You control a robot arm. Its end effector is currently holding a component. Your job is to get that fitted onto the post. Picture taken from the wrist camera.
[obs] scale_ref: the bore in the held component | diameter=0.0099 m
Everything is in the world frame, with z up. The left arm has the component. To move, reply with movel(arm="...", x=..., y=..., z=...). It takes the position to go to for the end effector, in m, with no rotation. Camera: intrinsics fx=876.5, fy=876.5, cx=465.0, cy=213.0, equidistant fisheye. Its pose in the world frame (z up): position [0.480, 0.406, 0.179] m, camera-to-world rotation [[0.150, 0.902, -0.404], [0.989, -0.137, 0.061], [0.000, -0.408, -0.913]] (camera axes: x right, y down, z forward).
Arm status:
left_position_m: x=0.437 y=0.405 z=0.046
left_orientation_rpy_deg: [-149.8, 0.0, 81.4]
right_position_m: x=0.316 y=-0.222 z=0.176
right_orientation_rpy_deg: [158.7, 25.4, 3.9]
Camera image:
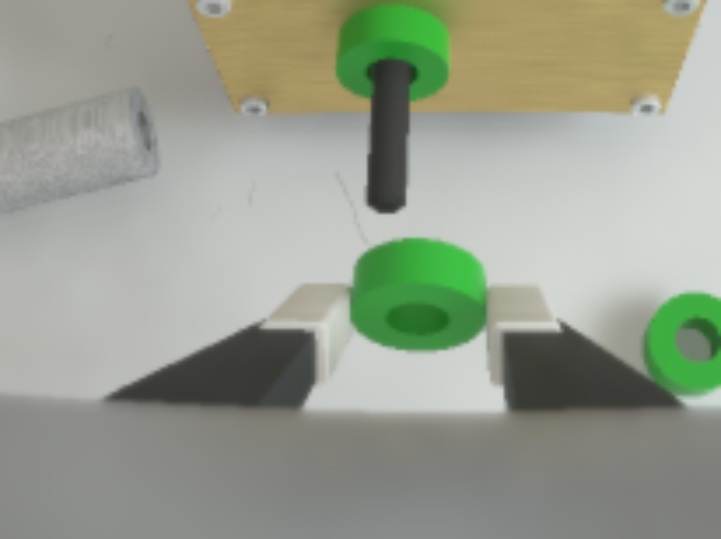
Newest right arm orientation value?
[158.7, 25.4, 3.9]

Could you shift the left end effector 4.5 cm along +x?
movel(arm="left", x=0.482, y=0.405, z=0.046)
